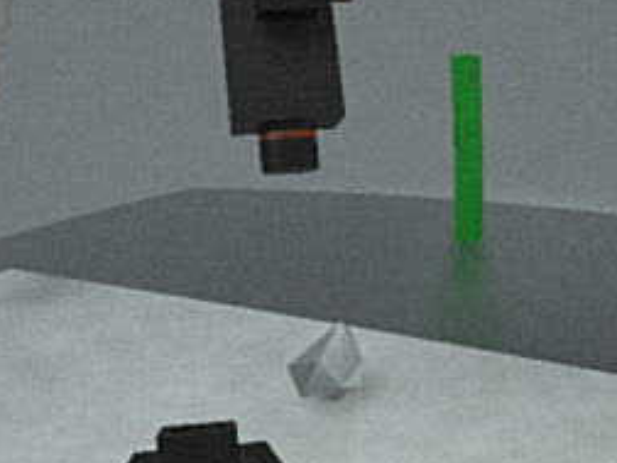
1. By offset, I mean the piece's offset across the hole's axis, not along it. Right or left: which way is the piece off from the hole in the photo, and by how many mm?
Right, 22.7 mm
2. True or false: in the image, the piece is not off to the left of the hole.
True
